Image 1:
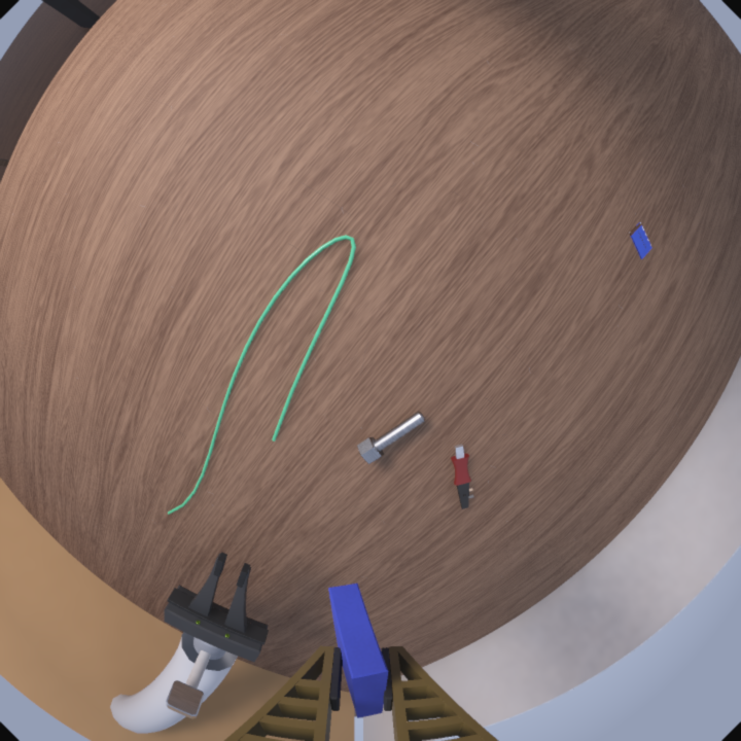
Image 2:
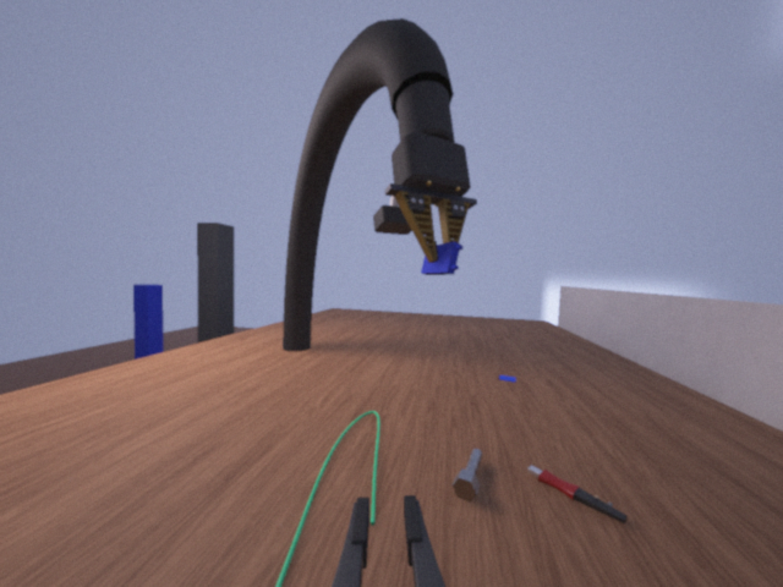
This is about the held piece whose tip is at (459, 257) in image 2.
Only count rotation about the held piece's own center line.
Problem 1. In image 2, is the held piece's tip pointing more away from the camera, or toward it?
toward

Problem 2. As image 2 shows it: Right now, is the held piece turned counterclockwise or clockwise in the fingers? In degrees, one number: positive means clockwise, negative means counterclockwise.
14

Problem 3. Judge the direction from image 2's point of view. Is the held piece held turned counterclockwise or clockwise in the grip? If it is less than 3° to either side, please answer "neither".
clockwise

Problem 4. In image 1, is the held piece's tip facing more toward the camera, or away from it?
away

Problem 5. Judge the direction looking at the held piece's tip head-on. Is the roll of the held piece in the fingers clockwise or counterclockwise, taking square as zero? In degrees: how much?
14° clockwise
